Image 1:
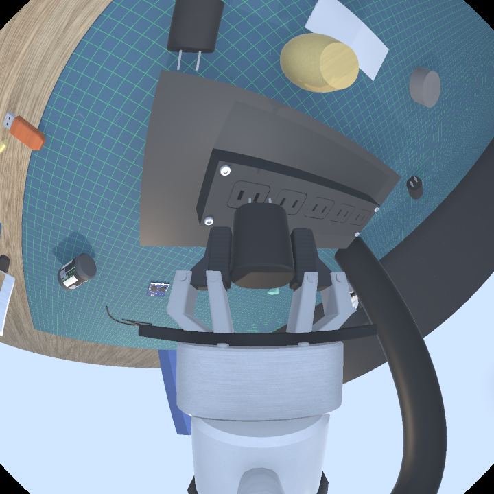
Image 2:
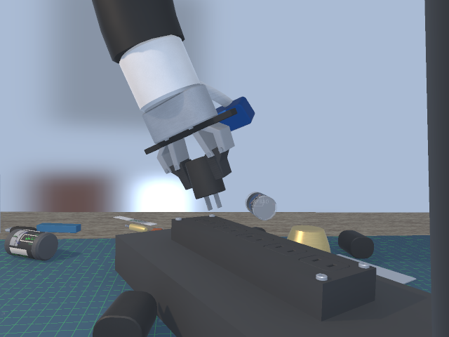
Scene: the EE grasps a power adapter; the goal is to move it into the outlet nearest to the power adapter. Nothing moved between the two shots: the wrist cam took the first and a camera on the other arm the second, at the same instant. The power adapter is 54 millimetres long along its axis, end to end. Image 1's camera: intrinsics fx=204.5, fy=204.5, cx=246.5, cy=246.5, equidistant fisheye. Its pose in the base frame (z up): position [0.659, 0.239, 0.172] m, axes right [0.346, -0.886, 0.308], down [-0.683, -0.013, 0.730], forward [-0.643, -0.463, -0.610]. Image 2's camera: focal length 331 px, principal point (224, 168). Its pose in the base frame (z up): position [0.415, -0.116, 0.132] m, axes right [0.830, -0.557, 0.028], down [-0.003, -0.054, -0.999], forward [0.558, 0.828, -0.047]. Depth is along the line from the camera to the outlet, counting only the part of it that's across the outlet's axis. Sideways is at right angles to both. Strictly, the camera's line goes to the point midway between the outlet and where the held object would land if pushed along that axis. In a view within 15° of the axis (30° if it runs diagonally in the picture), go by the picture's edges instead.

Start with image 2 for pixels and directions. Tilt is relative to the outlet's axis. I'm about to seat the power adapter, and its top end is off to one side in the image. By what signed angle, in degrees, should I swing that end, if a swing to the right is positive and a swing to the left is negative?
19°
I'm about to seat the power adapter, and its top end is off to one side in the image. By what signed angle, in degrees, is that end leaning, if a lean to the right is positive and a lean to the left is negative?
-19°
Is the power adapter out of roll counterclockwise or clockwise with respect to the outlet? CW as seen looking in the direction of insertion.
counterclockwise
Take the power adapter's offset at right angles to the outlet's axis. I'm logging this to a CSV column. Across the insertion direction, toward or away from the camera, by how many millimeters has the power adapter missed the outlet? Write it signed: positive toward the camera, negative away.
-2.0
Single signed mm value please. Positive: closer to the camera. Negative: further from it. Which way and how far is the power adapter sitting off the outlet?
-2.0
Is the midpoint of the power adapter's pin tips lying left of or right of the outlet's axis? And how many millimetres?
right, 5.0 mm
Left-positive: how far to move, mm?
5.0 mm
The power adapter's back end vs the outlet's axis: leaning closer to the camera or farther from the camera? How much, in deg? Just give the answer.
farther, 6°
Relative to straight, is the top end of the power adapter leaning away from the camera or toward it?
It leans 6 degrees away from the camera.
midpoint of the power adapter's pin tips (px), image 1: (259, 201)
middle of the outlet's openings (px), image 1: (248, 196)
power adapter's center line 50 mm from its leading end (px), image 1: (261, 270)
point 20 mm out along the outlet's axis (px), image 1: (258, 214)
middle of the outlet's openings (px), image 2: (209, 221)
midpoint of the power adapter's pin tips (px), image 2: (215, 208)
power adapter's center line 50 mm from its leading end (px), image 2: (201, 162)
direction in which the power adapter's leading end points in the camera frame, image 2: [0.30, 0.95, -0.05]
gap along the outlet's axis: 13.2 mm
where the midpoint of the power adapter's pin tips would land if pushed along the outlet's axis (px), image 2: (214, 221)
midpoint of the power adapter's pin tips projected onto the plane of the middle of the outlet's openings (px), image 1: (252, 190)
